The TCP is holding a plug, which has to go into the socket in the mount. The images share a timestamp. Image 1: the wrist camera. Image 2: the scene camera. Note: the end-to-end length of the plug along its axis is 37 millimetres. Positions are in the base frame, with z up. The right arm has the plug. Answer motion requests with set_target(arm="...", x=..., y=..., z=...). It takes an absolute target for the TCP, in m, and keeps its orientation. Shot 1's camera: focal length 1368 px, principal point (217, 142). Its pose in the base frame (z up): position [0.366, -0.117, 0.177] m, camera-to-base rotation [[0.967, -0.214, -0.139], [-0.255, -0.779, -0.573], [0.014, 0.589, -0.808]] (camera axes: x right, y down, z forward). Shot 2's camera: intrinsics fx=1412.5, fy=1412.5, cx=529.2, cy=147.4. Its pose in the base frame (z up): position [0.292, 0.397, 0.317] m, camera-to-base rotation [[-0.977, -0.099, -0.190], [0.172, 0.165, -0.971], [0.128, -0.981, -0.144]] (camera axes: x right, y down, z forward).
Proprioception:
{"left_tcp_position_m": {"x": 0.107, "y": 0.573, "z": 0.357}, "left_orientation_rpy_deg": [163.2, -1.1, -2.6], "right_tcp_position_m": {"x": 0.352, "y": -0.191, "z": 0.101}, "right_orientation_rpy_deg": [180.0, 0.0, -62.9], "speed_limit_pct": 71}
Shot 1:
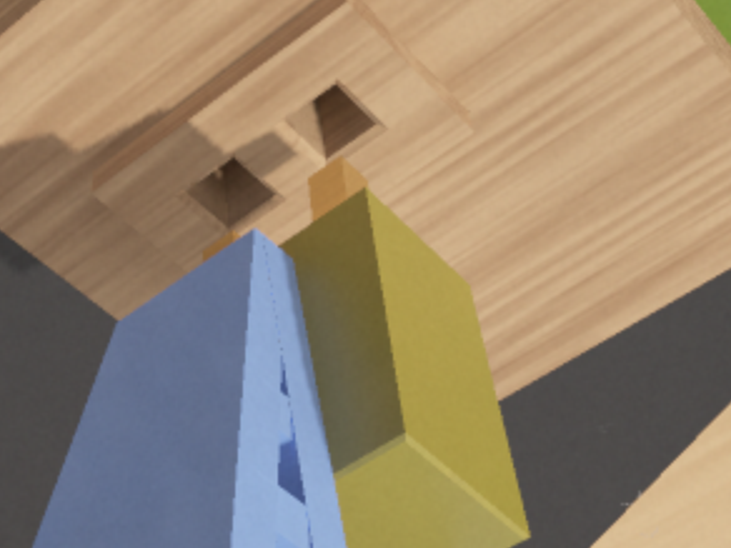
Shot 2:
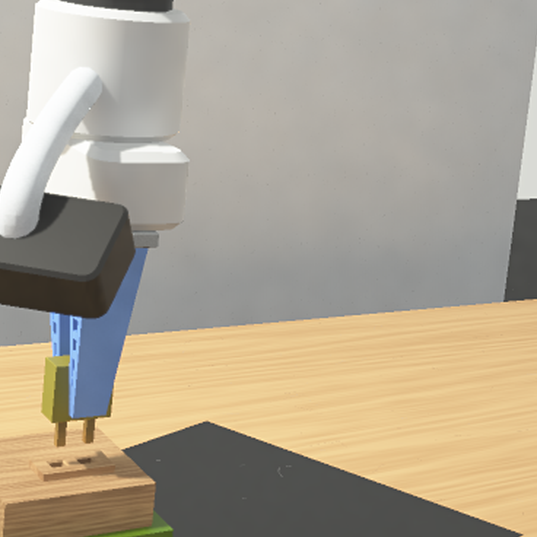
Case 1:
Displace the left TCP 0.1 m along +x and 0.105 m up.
set_target(arm="left", x=0.207, y=0.573, z=0.462)
